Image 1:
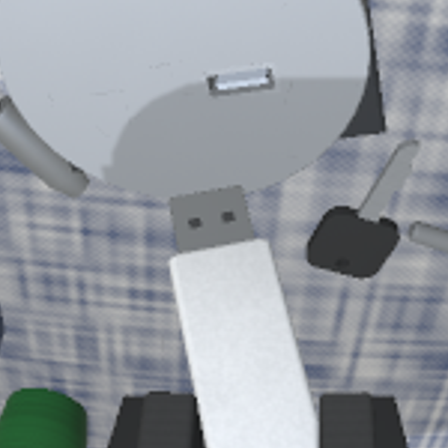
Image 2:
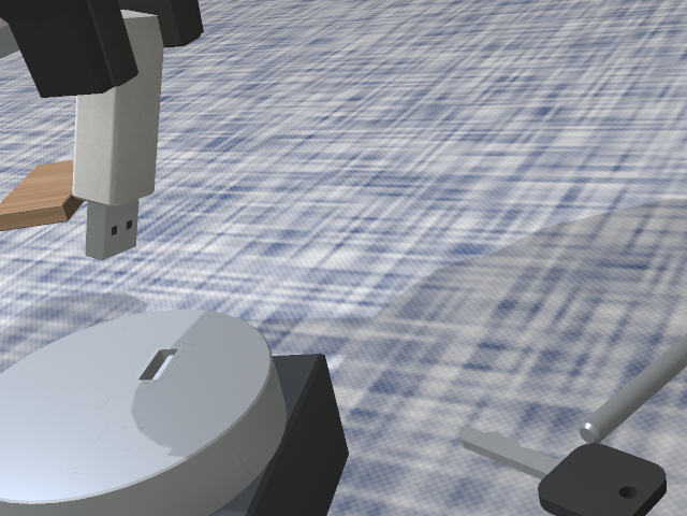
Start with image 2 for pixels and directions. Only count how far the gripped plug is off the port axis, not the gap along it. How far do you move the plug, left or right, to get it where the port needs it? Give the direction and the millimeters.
2.0 mm right

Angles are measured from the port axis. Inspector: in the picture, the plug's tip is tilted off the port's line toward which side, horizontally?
Left

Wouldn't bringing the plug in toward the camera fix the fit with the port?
No

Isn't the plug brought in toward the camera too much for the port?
Yes

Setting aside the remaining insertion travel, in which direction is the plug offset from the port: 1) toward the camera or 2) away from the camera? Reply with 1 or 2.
1

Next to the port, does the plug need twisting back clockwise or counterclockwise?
counterclockwise

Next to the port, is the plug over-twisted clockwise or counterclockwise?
clockwise

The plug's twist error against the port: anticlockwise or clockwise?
The twist error is clockwise.
